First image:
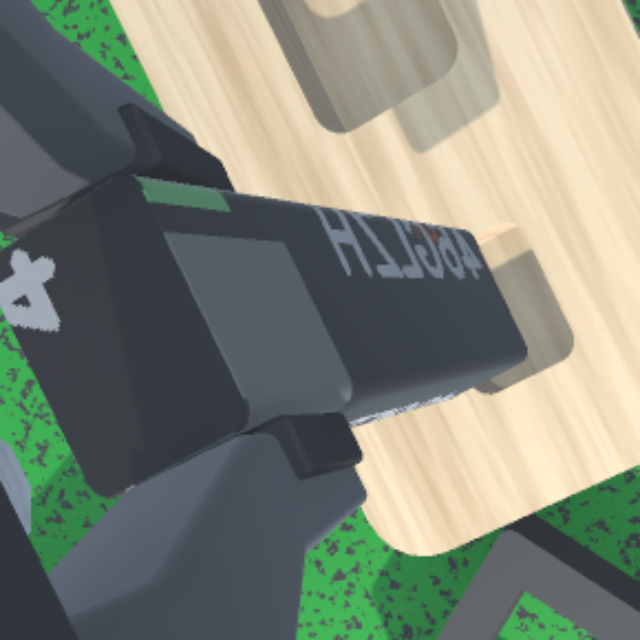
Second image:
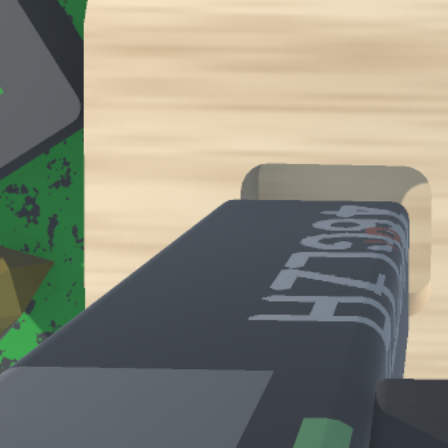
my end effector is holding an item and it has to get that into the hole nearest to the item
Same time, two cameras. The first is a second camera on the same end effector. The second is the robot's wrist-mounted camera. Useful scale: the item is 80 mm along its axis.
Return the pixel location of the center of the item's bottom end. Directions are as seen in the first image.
(454, 316)
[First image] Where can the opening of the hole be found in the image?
(496, 309)
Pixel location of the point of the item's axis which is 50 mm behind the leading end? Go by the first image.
(294, 327)
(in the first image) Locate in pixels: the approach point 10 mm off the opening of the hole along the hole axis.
(480, 311)
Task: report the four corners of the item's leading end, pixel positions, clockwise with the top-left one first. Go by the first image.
(377, 275), (468, 224), (532, 357), (440, 404)
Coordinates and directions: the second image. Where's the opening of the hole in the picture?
(335, 240)
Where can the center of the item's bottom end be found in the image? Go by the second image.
(312, 273)
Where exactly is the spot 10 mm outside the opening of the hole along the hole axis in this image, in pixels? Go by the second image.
(325, 257)
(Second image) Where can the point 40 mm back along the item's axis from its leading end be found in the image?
(248, 391)
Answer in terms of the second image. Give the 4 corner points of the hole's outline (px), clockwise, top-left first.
(240, 162), (432, 166), (430, 318), (240, 312)
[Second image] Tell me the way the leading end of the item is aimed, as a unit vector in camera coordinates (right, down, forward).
[0.03, -0.02, 1.00]
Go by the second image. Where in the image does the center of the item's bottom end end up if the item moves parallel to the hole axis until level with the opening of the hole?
(335, 233)
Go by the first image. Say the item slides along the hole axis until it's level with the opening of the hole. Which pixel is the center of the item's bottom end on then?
(492, 311)
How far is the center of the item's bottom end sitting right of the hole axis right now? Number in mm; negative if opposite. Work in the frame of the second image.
0.1
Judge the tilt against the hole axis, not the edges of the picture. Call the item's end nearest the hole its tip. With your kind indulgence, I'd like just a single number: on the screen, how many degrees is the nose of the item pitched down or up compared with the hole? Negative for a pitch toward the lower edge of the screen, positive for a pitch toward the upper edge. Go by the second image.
-2°
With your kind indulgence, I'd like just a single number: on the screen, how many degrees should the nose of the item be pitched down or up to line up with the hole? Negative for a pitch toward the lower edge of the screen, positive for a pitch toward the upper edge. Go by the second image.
+2°
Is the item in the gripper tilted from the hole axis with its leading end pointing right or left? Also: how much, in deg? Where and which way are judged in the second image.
left, 2 degrees
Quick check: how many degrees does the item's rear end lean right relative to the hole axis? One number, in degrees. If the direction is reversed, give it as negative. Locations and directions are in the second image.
2
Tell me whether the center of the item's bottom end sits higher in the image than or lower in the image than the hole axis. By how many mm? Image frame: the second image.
higher, 1.0 mm
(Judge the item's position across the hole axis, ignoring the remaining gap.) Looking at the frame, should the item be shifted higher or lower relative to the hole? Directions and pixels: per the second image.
Lower
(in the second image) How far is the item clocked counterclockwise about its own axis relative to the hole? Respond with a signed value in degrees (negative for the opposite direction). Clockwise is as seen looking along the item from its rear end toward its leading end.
0
